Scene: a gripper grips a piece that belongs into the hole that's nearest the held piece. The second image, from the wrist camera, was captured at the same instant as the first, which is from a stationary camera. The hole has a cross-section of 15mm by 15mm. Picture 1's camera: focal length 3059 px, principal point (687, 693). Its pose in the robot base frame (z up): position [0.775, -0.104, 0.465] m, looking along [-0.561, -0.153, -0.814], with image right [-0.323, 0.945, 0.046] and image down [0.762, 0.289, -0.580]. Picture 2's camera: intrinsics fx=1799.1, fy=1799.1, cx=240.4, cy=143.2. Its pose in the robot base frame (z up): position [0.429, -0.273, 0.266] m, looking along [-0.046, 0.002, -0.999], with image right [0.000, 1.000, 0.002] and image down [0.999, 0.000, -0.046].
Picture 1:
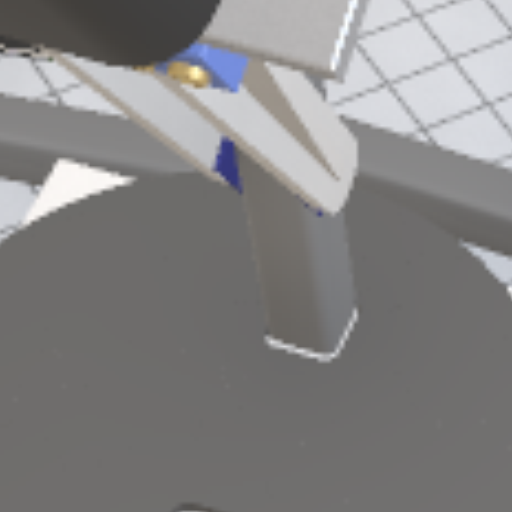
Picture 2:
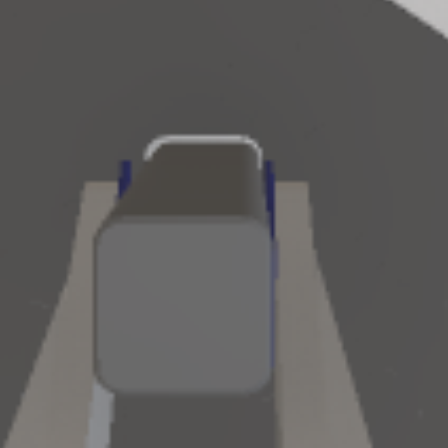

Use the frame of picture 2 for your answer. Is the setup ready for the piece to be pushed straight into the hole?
Yes. It's lined up and straight, so slide it straight in.
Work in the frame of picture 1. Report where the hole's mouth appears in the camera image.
(311, 321)
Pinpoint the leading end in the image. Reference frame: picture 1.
(313, 321)
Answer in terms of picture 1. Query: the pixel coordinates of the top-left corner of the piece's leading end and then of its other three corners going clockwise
(294, 286), (357, 304), (331, 356), (268, 338)
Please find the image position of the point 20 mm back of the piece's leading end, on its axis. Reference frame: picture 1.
(302, 255)
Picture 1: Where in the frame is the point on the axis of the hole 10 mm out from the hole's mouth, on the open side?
(306, 288)
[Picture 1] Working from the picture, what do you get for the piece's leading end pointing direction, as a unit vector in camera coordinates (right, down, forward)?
[-0.01, 0.49, 0.87]
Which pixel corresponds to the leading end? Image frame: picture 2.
(206, 195)
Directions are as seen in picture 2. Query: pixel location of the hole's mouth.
(203, 195)
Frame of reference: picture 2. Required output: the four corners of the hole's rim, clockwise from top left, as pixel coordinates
(144, 136), (262, 136), (262, 253), (144, 253)
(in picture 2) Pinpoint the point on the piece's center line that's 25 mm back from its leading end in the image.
(201, 215)
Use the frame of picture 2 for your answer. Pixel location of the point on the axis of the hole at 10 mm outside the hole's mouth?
(202, 202)
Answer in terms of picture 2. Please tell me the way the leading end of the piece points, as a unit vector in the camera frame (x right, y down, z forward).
[0.00, -0.06, 1.00]
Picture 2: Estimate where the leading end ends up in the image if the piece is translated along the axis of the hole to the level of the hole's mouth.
(206, 195)
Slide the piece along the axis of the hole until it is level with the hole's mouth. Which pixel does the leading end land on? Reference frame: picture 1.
(313, 322)
